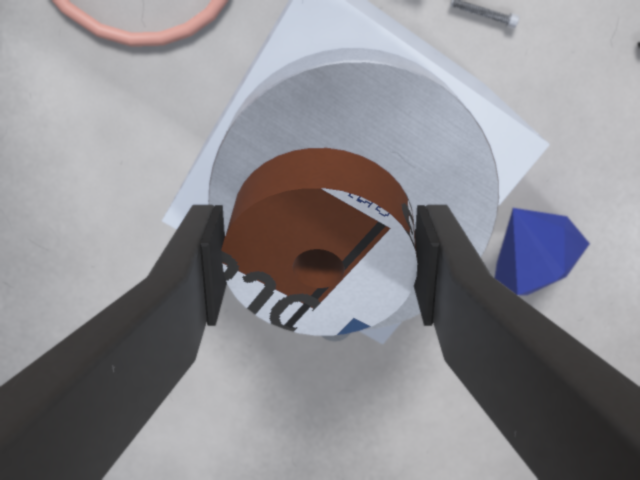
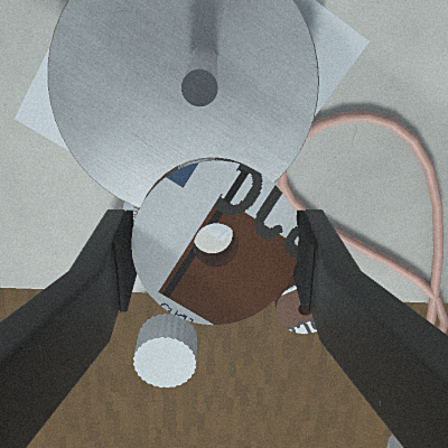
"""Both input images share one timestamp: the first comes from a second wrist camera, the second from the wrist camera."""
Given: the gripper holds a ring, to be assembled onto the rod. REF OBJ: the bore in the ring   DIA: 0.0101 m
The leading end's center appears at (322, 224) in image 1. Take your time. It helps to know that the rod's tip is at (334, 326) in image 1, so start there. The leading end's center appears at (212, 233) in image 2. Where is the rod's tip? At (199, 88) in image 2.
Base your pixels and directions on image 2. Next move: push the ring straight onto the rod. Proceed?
Not yet. Swing the ring's back end 3° left and 14° to the far side, pivoting on its leading end. Shift the ring 4.9 mm left and 33.3 mm to the near side. Then slide it straight on.
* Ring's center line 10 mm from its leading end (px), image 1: (319, 255)
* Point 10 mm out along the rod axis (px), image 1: (335, 349)
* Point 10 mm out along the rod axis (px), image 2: (198, 96)
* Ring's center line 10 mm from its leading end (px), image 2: (215, 241)
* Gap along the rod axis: 12.5 mm
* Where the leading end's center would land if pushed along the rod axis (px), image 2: (212, 214)
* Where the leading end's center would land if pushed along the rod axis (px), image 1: (322, 202)

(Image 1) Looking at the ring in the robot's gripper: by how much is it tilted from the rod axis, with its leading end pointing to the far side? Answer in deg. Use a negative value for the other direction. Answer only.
-14

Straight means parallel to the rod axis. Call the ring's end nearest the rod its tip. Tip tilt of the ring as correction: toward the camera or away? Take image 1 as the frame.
As correction, the tip should be tilted 14° away from the camera.

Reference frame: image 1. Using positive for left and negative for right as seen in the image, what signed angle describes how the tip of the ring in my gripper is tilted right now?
-4°

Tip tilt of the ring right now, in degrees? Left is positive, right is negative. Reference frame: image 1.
-4°
